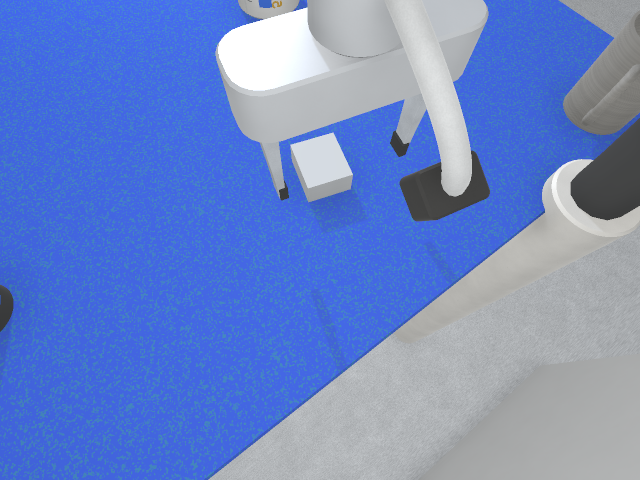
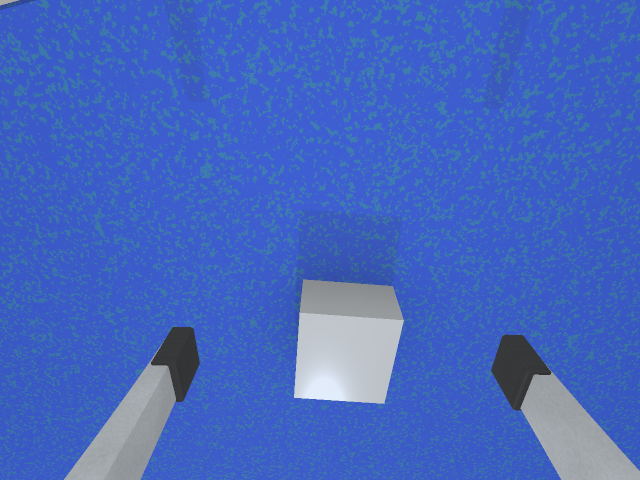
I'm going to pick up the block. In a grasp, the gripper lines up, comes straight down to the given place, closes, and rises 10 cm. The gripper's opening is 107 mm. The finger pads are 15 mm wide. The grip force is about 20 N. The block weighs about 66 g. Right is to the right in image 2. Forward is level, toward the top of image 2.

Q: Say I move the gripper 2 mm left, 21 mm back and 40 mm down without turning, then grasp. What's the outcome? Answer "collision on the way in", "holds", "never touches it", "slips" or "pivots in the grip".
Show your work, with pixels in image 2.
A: Open fingertips: (227, 321) and (445, 326)
Their height above the table: 19 mm
Way in: clear.
The fingers overlap it by 9 mm from their tips.
Width at the pads: 47 mm
Once gripped, the pads press on it head-on.
Weight: about 66 g
Center of mass: (343, 341), 17 mm horizontally from the middle of where it's gripped
The pads can hold that.
Answer: holds
